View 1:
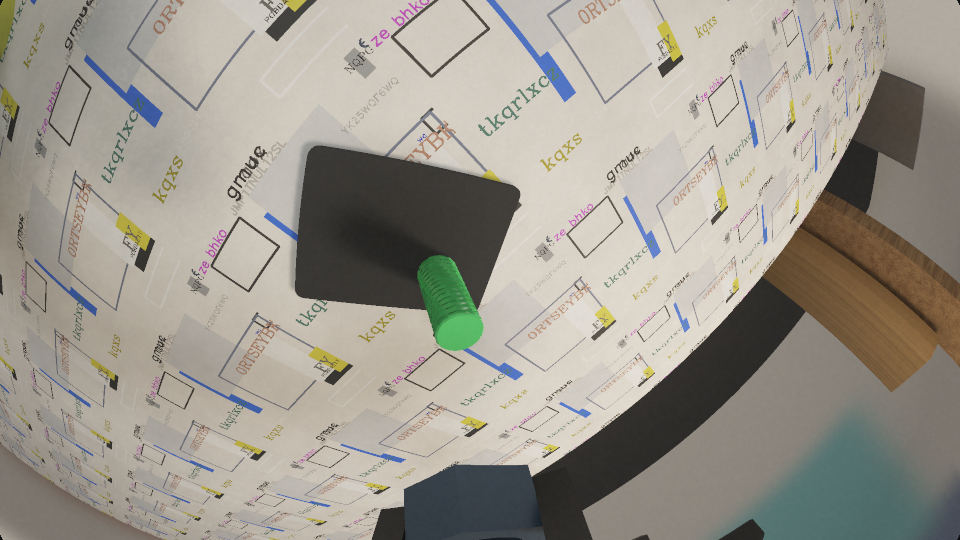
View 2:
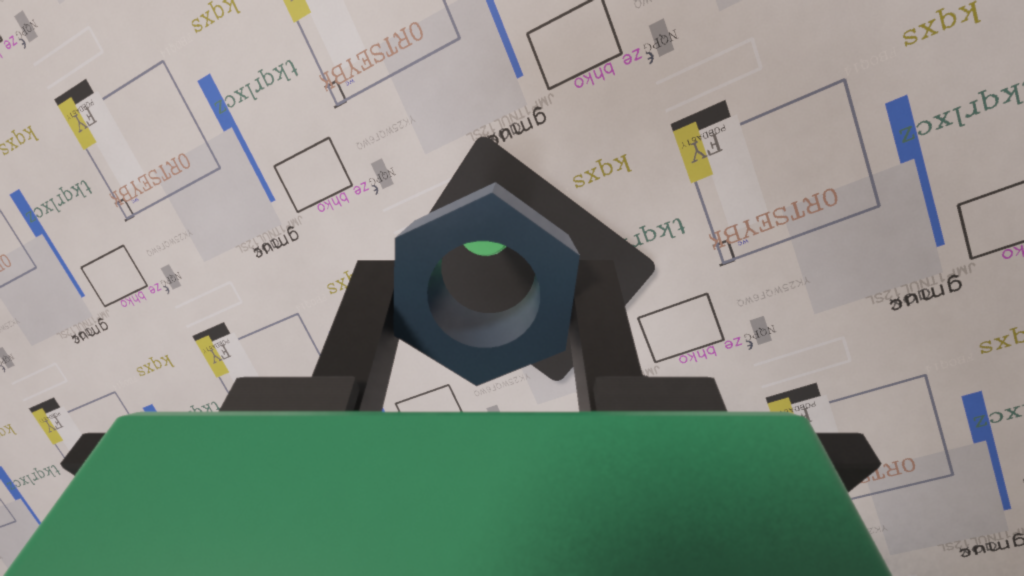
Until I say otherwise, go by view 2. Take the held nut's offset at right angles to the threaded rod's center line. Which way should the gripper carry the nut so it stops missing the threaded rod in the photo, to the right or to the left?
It should carry it to the left.

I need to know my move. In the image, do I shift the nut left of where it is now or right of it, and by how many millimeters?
Left of it, 15.5 mm

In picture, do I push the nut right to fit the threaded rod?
No

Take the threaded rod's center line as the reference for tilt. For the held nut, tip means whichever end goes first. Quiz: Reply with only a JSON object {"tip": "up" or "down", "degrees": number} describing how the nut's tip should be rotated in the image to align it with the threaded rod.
{"tip": "down", "degrees": 4.9}

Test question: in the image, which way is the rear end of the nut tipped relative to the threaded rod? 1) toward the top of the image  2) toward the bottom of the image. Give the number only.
2

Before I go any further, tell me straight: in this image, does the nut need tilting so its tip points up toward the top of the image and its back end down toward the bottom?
No

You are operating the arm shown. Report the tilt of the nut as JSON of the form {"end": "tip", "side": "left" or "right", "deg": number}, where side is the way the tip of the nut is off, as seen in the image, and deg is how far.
{"end": "tip", "side": "left", "deg": 7.7}

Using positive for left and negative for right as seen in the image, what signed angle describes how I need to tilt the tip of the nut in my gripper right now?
-7.7°

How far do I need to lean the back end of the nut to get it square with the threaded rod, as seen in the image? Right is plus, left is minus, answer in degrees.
-7.7°

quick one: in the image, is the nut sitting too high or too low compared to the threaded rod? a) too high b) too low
b

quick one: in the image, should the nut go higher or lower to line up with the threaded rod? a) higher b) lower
a
